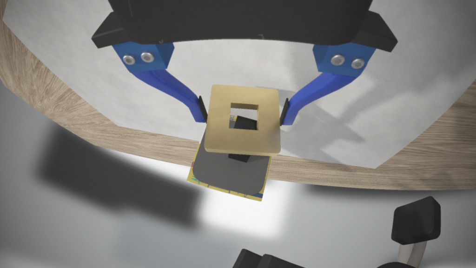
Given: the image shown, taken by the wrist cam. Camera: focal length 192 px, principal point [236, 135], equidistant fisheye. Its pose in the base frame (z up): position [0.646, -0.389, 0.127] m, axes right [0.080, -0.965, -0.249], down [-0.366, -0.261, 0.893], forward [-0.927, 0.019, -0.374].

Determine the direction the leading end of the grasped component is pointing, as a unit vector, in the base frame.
[-1.00, -0.02, -0.02]
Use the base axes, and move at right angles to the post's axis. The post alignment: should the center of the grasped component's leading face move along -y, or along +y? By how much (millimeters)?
3.5 mm -y
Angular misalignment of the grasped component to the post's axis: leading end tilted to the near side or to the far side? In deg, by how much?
1° to the far side
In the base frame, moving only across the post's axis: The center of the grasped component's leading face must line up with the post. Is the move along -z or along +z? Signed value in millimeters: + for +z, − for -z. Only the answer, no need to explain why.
+2.7
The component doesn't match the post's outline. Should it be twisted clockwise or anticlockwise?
clockwise
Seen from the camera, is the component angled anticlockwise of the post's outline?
Yes
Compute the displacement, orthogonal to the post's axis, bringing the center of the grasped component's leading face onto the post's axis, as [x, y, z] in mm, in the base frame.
[0.0, -3.5, 2.7]
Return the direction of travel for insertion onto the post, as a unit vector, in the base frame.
[-1.00, 0.00, 0.00]
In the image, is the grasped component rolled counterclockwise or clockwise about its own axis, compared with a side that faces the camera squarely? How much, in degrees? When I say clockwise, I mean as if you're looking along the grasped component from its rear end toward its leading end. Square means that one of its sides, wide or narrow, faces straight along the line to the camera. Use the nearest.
8° counterclockwise
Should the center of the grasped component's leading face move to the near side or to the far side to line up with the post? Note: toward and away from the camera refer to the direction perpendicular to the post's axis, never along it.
near side
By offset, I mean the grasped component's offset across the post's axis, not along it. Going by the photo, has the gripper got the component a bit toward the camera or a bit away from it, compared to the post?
A bit away from the camera, 2.6 mm.
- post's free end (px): [246, 129]
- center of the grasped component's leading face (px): [243, 120]
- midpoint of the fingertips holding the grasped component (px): [243, 121]
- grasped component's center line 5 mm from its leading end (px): [244, 117]
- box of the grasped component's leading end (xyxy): [204, 89, 277, 156]
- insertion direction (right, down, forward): [-0.08, 0.37, 0.93]
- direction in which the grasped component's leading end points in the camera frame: [-0.05, 0.36, 0.93]
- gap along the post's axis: 5.2 mm
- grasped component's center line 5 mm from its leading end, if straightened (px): [244, 117]
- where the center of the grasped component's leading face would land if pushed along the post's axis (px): [242, 124]
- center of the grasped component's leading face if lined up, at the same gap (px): [247, 126]
